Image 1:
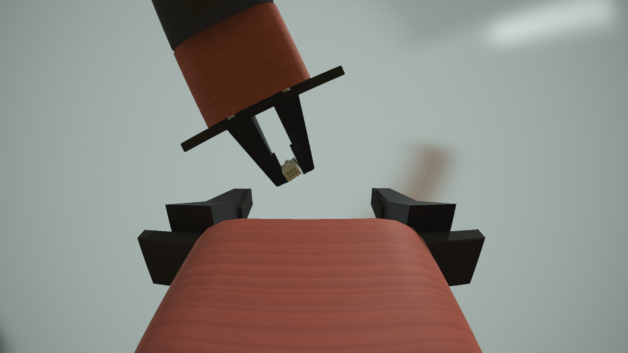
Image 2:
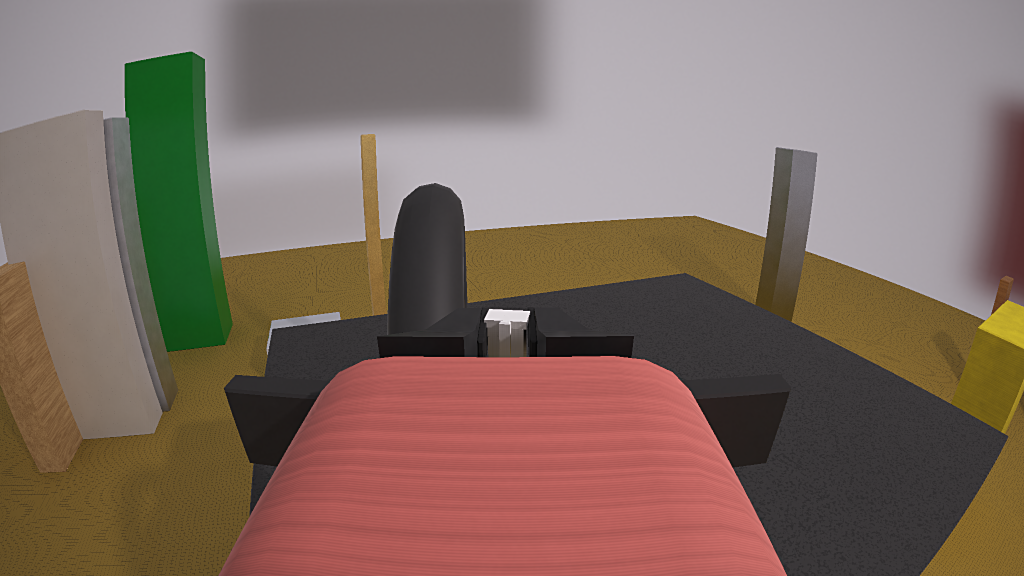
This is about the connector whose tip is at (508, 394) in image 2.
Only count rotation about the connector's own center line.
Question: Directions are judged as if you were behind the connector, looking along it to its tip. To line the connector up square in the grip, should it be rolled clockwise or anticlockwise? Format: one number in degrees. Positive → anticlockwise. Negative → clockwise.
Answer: 8

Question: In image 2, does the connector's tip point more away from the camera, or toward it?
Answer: away

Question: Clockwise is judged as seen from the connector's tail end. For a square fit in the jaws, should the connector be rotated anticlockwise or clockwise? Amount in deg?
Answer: 8 deg anticlockwise
